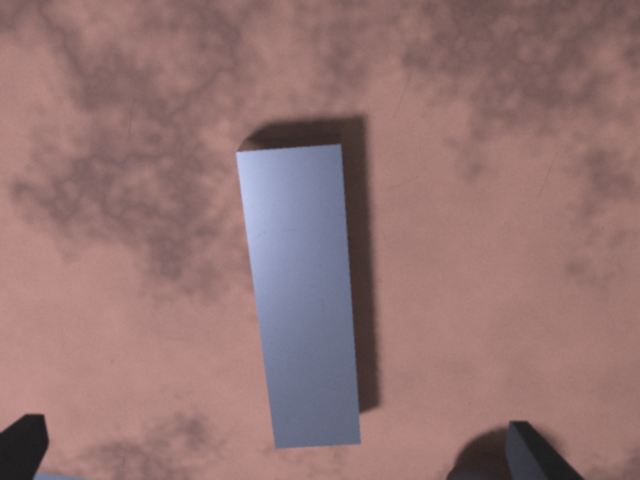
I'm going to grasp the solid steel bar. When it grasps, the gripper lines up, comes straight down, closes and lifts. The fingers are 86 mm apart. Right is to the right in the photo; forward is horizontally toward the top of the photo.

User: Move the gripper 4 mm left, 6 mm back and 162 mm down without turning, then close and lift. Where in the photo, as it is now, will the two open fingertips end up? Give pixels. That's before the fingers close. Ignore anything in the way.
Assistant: (198, 196) and (395, 198)

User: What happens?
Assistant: It swings in the fingers, since they grip too far from its center of mass.

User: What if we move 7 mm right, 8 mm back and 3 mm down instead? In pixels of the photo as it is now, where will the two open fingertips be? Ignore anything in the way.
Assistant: (97, 451) and (535, 458)

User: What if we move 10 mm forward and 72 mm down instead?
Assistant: (147, 238) and (444, 242)

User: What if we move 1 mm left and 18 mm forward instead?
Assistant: (25, 343) and (514, 349)
